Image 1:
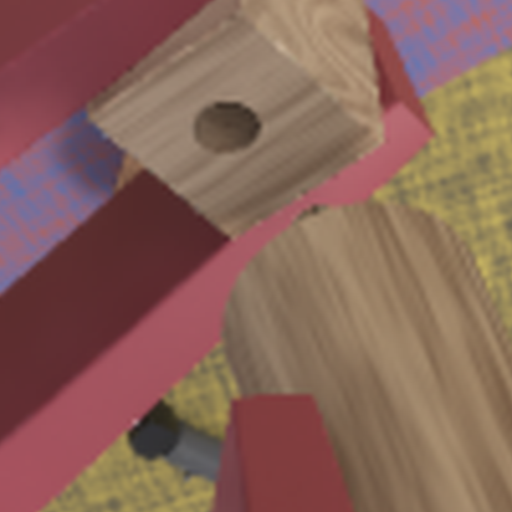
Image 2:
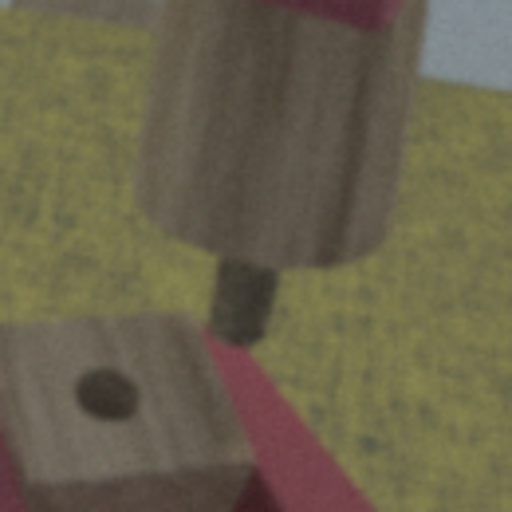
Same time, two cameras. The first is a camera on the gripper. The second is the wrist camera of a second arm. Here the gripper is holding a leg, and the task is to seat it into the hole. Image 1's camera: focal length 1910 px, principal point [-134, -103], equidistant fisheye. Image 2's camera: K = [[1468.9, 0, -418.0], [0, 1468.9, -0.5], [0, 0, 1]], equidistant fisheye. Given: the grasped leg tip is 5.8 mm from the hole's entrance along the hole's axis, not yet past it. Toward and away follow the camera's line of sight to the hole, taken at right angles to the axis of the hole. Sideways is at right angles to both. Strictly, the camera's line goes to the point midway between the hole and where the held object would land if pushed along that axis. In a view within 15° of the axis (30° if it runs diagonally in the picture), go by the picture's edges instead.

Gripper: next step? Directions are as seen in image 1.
Tilt the leg's back end 10° left and 9° away from the camera, pivoting on its tip. Shift the leg 8 mm left and 9 mm towards the camera. Then push it straight in.
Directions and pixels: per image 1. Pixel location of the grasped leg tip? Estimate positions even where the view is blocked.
[316, 229]
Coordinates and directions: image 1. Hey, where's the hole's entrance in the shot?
[226, 127]
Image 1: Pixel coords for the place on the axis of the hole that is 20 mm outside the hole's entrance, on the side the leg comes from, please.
[232, 277]
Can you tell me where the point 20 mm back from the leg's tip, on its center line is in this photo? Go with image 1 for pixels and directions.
[369, 355]
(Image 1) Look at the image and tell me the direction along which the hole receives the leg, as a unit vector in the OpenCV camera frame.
[0.12, -0.56, 0.82]
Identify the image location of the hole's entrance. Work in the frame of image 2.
[108, 395]
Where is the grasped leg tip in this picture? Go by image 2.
[235, 331]
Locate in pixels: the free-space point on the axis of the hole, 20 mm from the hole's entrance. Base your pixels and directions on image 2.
[163, 236]
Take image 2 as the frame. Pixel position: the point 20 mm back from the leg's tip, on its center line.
[274, 134]
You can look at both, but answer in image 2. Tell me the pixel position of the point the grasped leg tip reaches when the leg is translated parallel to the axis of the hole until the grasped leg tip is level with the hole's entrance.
[218, 373]
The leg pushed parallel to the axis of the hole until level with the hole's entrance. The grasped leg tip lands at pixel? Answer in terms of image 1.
[313, 188]
